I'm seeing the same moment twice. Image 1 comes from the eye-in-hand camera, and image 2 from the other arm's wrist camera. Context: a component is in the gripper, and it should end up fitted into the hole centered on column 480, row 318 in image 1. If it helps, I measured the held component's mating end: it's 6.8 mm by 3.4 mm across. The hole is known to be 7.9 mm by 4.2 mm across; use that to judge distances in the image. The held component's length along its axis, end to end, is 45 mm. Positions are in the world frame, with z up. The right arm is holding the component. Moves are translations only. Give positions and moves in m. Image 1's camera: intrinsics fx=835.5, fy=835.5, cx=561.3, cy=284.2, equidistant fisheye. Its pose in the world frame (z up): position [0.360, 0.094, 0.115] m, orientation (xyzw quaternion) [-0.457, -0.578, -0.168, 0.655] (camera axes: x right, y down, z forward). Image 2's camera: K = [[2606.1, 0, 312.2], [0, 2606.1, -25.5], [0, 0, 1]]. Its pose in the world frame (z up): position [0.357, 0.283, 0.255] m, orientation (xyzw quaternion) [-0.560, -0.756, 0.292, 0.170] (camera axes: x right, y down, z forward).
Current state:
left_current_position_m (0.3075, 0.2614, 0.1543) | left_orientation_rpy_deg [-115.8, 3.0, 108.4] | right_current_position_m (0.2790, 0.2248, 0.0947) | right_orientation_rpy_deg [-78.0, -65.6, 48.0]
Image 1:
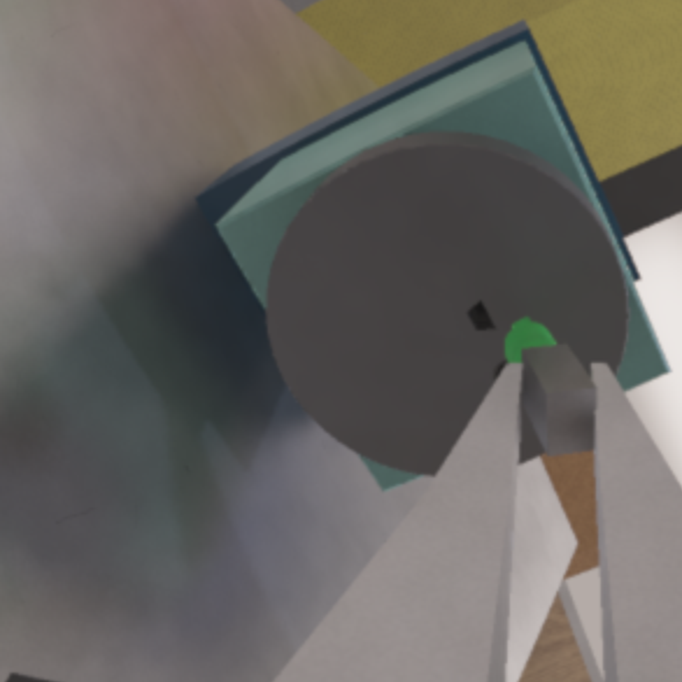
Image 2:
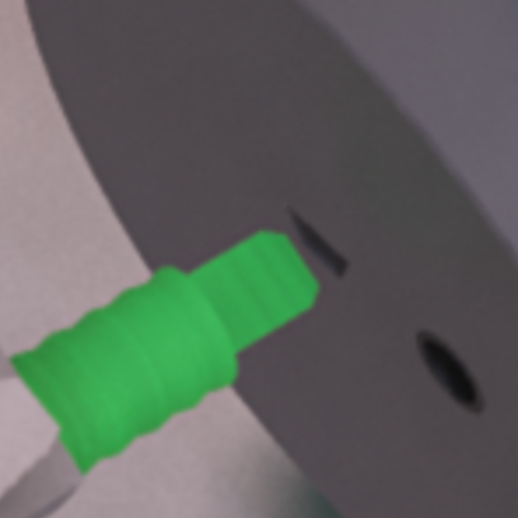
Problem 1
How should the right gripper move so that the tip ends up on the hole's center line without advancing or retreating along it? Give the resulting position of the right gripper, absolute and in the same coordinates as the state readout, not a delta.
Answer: (0.2769, 0.2214, 0.0874)
